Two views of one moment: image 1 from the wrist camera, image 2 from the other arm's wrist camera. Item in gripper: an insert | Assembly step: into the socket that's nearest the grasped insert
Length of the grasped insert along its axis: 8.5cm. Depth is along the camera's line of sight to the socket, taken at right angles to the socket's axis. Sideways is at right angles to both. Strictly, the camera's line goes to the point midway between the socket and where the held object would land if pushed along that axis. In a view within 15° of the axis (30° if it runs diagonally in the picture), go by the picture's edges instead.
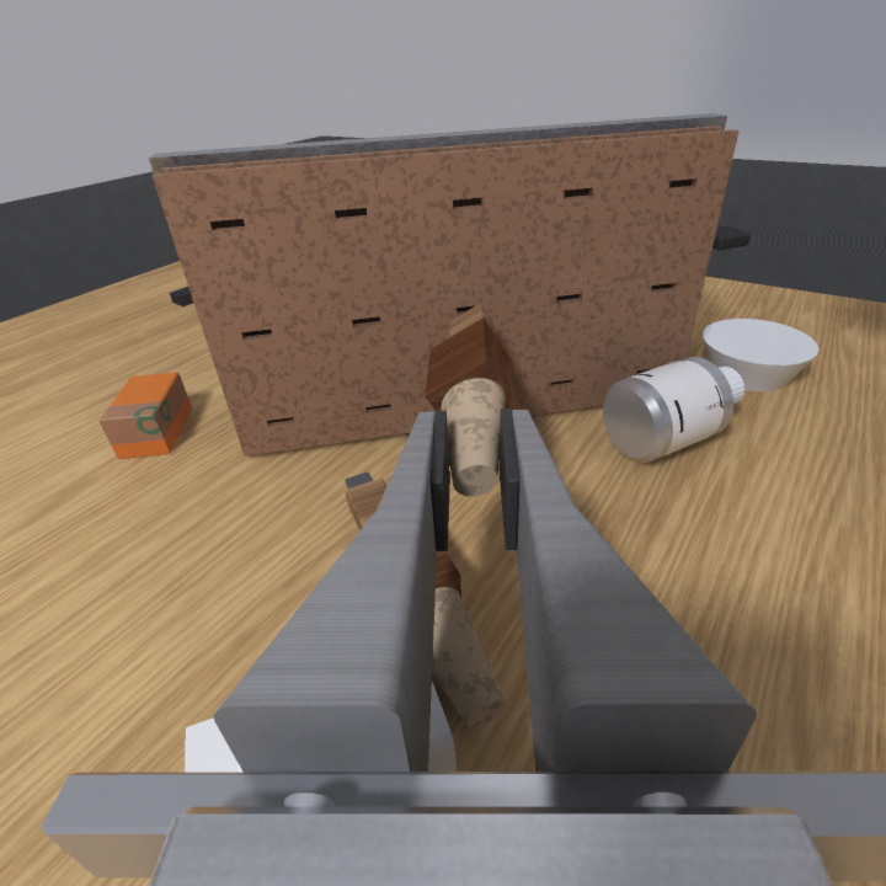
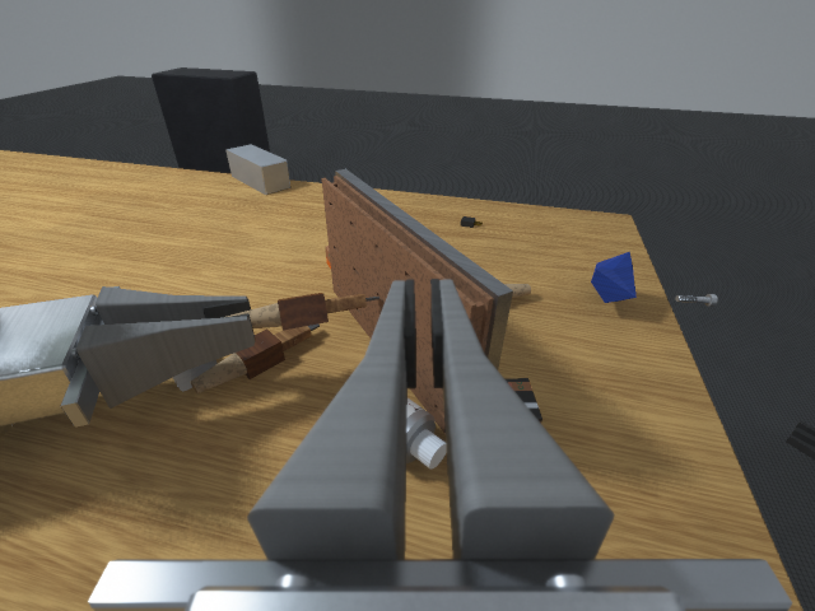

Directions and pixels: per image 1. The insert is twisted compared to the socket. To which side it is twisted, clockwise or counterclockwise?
Counterclockwise

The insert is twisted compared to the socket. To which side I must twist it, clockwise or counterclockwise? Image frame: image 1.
Clockwise

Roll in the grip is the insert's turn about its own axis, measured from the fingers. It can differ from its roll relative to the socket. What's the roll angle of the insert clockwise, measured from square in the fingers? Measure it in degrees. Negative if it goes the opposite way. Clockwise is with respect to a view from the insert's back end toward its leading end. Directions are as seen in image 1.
-31.2

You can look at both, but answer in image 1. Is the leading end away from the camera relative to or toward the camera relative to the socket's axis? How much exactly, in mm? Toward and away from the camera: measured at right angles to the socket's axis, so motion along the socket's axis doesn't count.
0 mm

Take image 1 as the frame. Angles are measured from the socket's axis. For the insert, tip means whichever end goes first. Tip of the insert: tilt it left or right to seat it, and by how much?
Left by 10.5°

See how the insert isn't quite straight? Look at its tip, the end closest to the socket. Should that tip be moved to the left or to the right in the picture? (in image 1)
Left

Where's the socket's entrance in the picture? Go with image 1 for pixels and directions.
(470, 310)

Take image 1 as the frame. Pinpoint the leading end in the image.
(471, 311)

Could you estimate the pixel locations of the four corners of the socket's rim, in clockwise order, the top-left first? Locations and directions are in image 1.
(456, 307), (483, 304), (483, 312), (457, 315)

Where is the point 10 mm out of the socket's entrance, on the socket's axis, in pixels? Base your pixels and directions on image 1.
(477, 322)

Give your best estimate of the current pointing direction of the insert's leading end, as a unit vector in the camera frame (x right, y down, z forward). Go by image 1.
[0.02, -0.59, 0.81]

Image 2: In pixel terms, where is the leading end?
(378, 297)

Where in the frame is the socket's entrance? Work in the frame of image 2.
(380, 297)

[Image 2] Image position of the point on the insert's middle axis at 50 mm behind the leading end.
(291, 312)

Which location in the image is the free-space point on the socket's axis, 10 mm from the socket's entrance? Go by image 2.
(364, 302)

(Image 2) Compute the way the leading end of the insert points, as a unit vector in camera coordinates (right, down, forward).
[0.95, -0.17, 0.26]

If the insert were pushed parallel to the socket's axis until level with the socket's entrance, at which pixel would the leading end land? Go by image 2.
(380, 297)

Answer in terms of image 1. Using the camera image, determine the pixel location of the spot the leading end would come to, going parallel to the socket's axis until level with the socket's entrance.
(470, 309)

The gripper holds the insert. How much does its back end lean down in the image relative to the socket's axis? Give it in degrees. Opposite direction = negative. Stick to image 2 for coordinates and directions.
-7.5

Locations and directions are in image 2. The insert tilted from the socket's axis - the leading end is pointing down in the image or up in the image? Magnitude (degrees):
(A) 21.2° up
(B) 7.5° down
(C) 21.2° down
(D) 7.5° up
B
